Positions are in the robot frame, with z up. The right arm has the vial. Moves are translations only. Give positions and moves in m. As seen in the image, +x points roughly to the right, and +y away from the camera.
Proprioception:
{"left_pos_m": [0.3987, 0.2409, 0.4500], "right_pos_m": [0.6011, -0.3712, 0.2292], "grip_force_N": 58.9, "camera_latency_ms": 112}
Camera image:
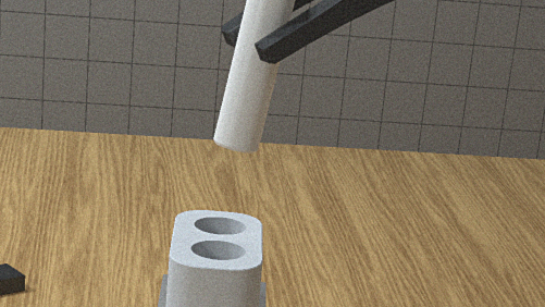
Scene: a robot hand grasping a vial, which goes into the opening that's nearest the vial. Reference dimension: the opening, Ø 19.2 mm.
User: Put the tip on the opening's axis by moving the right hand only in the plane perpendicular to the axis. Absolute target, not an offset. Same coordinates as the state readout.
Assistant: [0.5978, -0.3751, 0.2292]
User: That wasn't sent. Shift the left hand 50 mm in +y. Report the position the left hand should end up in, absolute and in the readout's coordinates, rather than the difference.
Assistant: [0.3987, 0.2909, 0.4500]
